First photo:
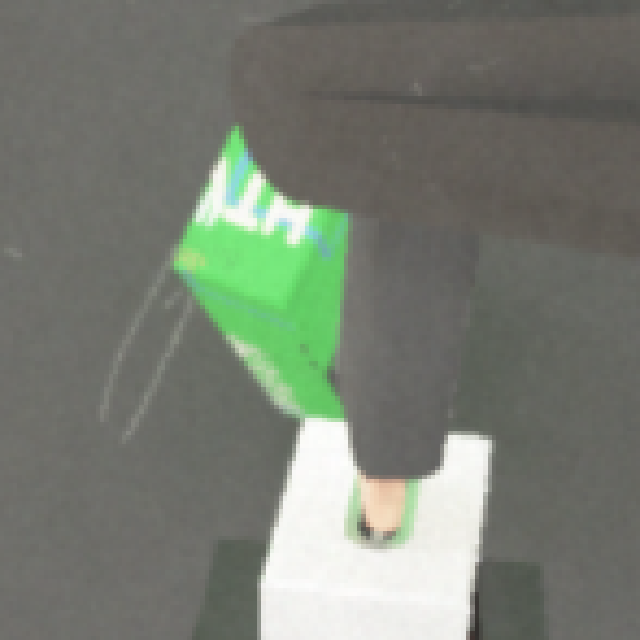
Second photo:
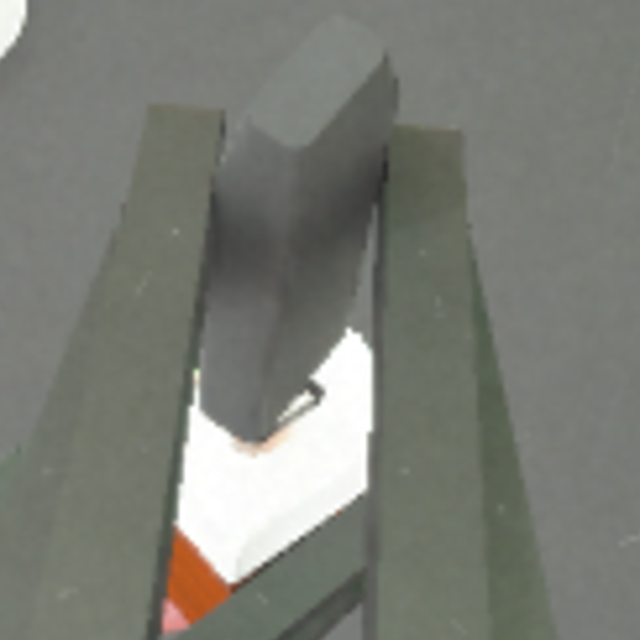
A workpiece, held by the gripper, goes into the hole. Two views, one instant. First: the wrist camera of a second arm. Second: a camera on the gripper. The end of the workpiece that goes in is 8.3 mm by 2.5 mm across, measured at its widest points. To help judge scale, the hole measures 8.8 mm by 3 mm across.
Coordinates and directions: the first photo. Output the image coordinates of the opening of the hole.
[382, 504]

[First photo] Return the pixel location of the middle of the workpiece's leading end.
[377, 492]

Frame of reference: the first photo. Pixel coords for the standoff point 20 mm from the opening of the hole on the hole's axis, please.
[398, 260]

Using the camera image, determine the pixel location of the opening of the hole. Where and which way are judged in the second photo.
[279, 411]

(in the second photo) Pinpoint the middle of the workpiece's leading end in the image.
[266, 404]

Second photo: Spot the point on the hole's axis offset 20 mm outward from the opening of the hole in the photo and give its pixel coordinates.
[308, 275]

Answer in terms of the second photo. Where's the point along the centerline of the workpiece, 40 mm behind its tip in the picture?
[307, 144]

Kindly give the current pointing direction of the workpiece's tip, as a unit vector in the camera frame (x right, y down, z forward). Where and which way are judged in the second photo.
[-0.08, 0.44, 0.90]

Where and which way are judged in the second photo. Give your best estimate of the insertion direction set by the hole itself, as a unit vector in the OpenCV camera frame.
[-0.11, 0.52, 0.84]

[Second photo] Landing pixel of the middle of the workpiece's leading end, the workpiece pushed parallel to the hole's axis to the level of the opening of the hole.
[264, 417]

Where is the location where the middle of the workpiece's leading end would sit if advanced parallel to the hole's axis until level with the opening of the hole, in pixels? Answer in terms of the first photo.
[376, 515]

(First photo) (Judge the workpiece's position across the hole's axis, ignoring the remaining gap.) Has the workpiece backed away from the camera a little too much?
No

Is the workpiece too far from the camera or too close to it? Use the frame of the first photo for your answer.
Too close to the camera, by 1 mm.

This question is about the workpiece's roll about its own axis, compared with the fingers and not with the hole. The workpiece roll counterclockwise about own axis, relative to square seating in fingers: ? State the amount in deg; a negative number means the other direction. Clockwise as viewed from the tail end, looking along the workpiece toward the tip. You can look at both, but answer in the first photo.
-31

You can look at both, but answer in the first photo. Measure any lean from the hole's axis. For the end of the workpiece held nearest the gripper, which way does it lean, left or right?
right

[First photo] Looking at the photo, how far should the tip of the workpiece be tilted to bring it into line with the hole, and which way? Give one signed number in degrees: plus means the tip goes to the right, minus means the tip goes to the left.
3°

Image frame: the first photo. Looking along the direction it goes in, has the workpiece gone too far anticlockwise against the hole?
Yes

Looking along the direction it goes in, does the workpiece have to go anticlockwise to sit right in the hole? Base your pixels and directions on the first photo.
No

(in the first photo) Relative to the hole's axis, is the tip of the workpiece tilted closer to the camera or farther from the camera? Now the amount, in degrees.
farther, 6°

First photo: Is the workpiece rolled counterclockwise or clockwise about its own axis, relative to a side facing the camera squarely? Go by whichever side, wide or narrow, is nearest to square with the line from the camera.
counterclockwise

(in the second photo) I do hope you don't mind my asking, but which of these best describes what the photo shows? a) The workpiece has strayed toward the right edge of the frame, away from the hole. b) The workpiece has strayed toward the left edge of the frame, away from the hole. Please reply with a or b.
b

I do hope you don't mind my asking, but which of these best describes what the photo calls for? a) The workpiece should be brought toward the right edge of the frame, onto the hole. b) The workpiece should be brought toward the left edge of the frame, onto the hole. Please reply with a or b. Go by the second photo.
a
